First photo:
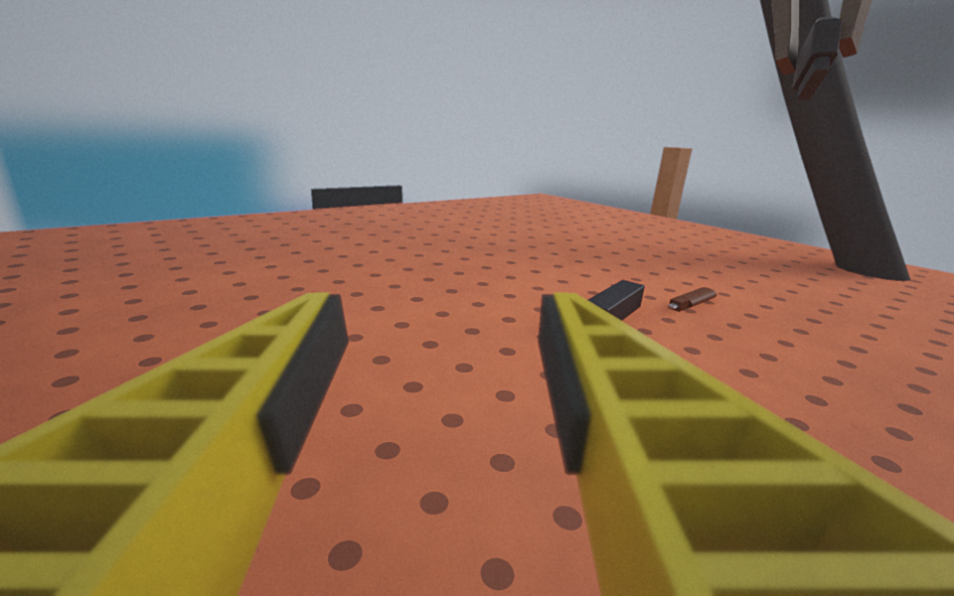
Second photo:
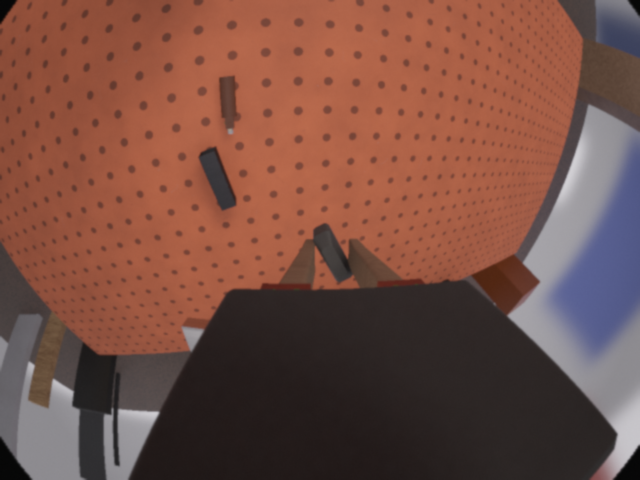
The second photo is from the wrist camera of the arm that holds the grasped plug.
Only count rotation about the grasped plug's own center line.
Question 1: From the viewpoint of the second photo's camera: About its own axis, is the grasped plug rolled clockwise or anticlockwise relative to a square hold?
Anticlockwise
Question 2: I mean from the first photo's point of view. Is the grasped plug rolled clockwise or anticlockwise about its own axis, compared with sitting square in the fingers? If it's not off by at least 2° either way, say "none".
Clockwise
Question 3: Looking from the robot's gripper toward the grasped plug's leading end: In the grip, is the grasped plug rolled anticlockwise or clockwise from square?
Anticlockwise
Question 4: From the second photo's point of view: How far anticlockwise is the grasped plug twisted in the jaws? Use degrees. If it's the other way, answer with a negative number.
28
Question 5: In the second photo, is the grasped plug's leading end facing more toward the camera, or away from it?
Away
